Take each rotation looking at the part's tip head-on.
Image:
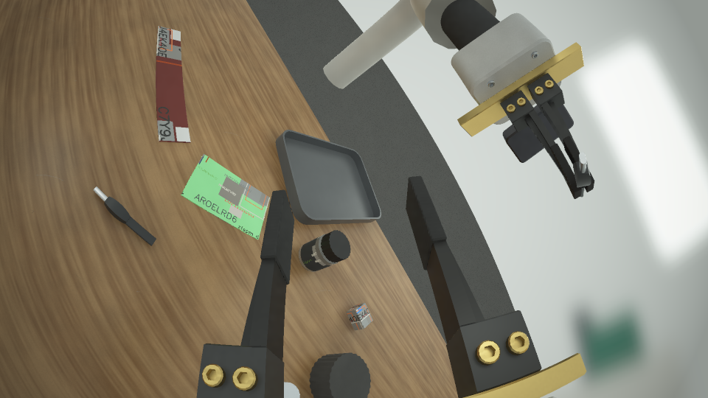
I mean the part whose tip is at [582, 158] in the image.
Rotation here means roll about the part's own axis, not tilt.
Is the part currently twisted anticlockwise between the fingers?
No
